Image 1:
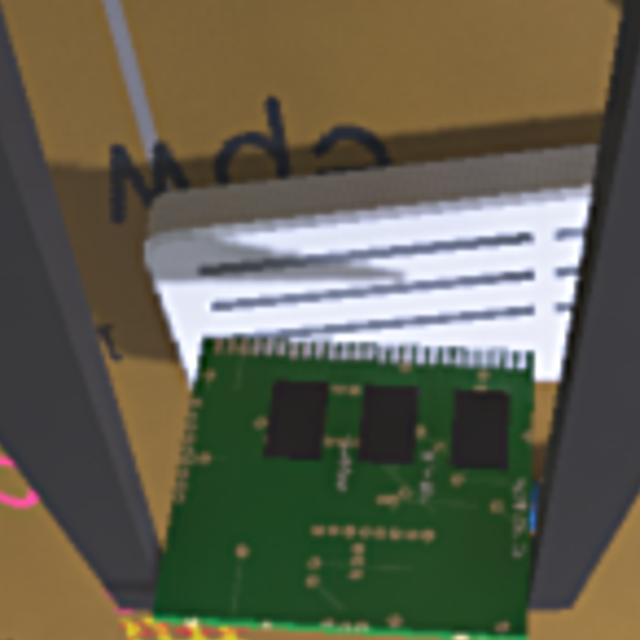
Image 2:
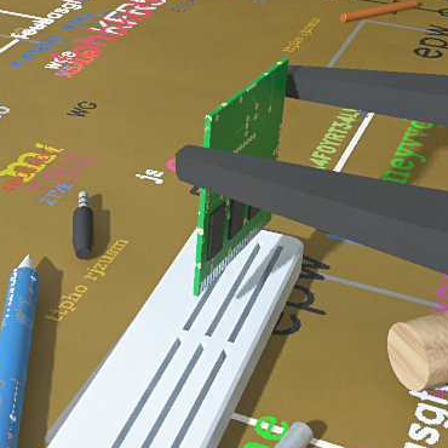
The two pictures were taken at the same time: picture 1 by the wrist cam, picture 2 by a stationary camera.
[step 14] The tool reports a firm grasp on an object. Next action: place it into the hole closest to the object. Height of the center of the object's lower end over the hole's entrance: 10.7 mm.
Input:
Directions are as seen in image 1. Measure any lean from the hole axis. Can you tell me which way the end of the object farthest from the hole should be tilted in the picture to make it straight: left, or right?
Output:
Right
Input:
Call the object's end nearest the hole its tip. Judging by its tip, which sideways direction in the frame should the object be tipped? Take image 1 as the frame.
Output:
Left
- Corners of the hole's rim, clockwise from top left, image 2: (257, 241), (263, 242), (211, 336), (204, 334)
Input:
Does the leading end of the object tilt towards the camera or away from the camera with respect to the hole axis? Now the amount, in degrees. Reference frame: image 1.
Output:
Towards, 1°
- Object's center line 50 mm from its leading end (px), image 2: (249, 99)
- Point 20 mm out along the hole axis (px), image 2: (240, 230)
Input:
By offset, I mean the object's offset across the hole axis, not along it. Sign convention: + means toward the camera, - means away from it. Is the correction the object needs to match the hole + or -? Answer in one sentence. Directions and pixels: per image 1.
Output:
The correction is +.
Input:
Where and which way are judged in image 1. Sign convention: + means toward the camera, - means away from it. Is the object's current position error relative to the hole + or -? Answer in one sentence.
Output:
The error is -.
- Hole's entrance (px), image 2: (236, 285)
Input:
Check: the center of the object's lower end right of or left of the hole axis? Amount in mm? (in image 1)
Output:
Right, 0.1 mm
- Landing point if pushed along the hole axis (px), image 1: (369, 297)
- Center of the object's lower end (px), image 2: (234, 255)
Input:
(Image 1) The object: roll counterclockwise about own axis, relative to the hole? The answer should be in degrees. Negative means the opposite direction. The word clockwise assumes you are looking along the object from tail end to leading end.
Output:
-7
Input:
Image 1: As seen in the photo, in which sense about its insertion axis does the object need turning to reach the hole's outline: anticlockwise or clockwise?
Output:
anticlockwise
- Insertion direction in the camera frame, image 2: [-0.01, 0.86, 0.51]
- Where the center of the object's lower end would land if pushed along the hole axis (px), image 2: (232, 284)
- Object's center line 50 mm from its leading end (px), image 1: (341, 604)
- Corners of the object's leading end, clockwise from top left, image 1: (206, 333), (531, 349), (530, 357), (207, 341)
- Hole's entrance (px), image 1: (368, 291)
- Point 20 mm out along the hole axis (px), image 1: (366, 383)
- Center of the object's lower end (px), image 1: (368, 345)
